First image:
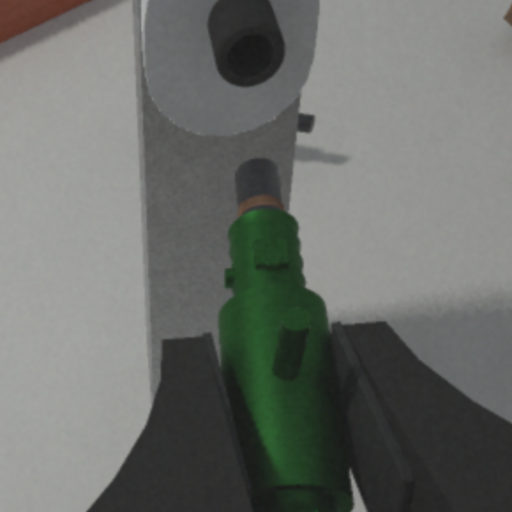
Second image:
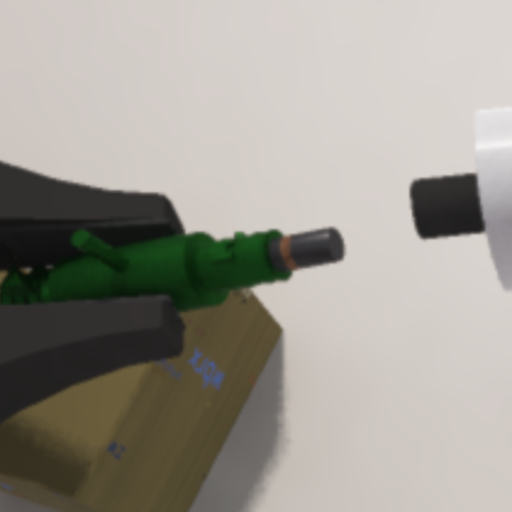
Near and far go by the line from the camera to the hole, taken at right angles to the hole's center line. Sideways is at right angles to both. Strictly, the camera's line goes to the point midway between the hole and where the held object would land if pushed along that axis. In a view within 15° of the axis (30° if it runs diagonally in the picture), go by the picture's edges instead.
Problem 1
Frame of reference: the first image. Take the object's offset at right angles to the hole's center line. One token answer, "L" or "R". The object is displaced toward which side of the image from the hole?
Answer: L
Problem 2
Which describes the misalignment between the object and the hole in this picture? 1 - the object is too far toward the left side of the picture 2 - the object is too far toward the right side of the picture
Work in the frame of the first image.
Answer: 1
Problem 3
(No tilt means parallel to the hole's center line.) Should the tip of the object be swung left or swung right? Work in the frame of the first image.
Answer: It should be swung left.
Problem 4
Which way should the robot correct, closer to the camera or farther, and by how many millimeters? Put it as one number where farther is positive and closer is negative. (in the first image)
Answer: -7.4 mm
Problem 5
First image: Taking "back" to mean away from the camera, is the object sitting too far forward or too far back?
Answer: too far back
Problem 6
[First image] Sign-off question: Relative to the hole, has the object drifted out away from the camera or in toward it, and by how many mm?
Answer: Out away from the camera, 7.4 mm
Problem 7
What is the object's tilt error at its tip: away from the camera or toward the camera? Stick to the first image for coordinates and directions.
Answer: The tip is off by 12° toward the camera.
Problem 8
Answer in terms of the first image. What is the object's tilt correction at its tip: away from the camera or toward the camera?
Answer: The tip needs 12° away from the camera.
